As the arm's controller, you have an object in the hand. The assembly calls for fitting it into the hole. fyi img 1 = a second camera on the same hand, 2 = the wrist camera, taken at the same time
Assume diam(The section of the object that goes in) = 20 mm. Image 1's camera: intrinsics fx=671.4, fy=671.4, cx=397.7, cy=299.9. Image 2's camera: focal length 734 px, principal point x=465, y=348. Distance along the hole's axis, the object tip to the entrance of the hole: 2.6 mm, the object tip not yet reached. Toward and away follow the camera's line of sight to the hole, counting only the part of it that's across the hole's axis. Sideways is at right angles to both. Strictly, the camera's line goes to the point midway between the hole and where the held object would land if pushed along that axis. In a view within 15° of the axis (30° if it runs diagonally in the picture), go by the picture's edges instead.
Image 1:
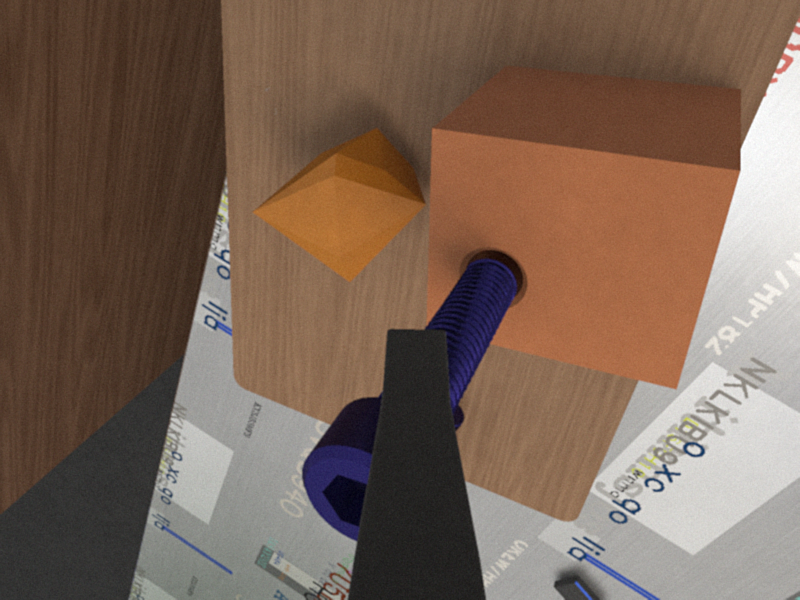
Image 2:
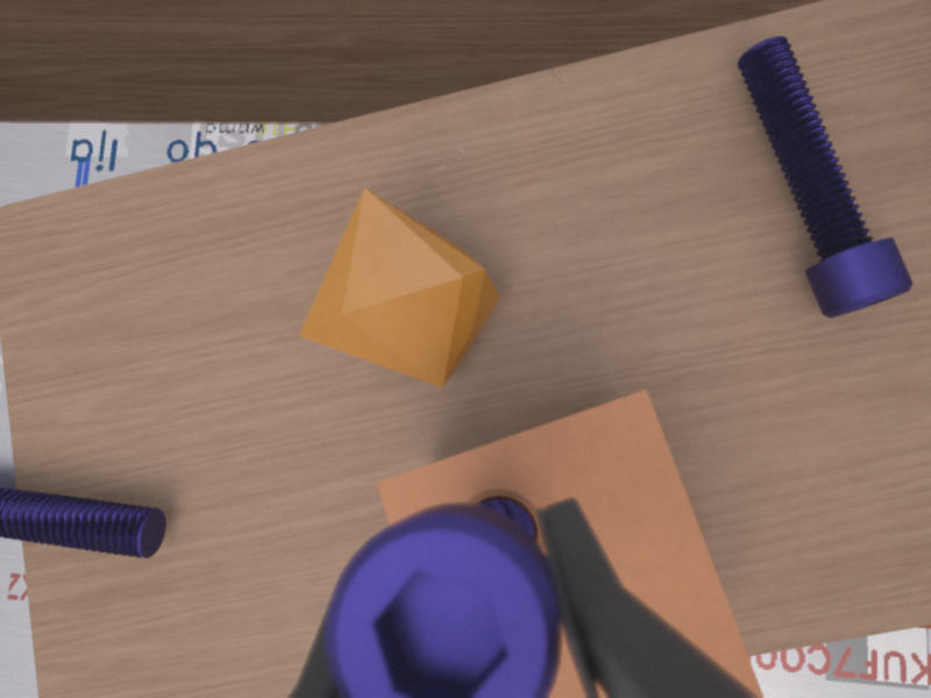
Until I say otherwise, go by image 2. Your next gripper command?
It's lined up and straight, so guide it straight in.
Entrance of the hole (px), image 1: x=492, y=279
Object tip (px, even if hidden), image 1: x=490, y=282
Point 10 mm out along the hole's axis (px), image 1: x=484, y=292
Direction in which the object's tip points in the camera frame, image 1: [0.39, -0.50, 0.77]
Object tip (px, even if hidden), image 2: x=498, y=536
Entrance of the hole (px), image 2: x=499, y=535
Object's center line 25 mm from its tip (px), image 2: x=491, y=549
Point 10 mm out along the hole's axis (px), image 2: x=496, y=539
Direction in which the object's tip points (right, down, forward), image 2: [0.12, 0.13, 0.98]
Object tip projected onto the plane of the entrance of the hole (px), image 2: x=499, y=535
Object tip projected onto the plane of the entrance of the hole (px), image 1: x=492, y=279
